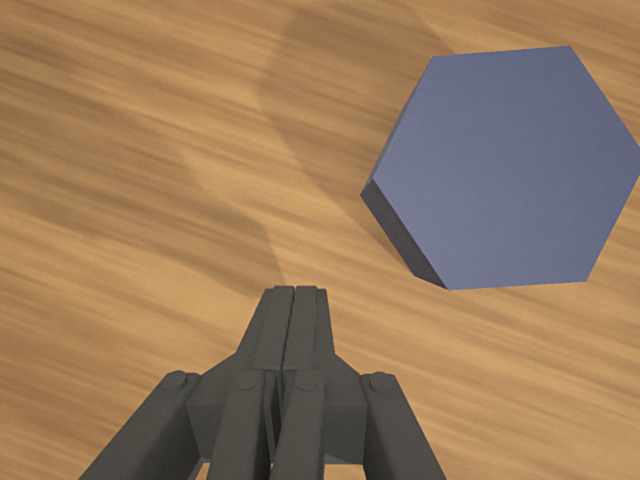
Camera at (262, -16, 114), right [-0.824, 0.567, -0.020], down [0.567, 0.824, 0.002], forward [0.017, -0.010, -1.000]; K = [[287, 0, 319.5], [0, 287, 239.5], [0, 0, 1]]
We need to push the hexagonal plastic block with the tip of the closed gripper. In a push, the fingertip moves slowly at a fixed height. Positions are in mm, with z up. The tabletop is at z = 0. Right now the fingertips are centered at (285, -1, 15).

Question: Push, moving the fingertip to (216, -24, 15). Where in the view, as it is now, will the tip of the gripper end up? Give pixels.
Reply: (424, 145)

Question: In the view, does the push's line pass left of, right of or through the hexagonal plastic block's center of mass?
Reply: Left of it

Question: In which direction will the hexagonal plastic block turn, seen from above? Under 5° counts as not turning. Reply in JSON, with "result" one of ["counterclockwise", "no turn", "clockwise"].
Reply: {"result": "clockwise"}
